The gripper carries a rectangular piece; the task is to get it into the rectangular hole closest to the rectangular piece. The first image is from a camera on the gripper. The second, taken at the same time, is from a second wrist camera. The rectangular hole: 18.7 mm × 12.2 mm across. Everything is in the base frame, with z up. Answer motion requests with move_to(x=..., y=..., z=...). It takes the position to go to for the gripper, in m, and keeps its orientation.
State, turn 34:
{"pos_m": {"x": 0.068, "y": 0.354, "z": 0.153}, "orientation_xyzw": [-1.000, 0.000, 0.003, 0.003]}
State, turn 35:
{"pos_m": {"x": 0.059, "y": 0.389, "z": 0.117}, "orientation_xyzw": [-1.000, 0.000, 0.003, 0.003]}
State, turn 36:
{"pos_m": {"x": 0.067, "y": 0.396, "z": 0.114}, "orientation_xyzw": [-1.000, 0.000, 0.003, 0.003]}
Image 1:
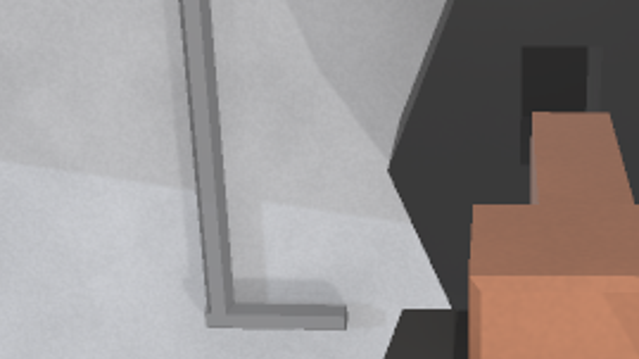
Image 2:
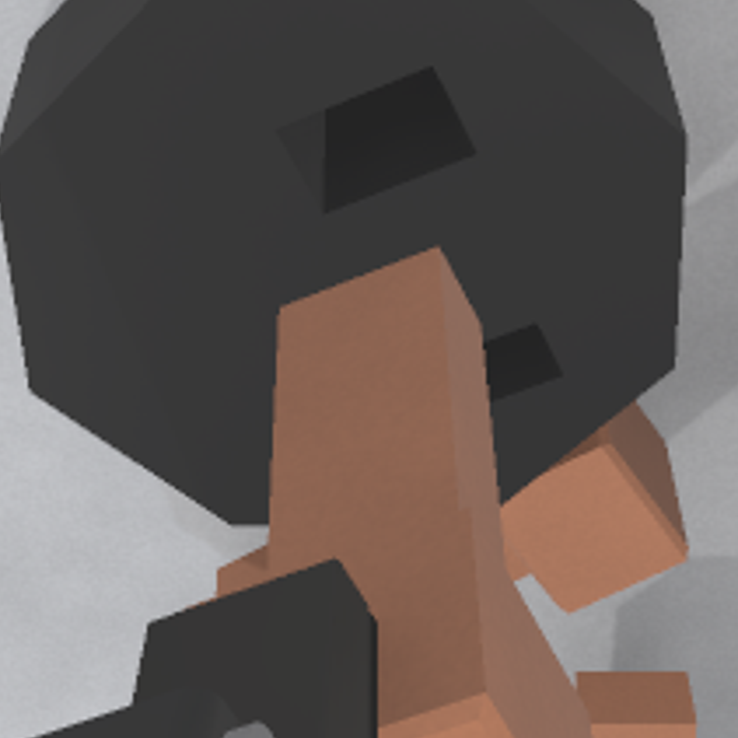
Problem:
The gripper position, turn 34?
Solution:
{"x": 0.068, "y": 0.354, "z": 0.153}

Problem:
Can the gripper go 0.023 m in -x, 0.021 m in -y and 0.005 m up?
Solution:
move_to(x=0.044, y=0.375, z=0.119)

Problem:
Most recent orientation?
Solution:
[-1.000, 0.000, 0.003, 0.003]
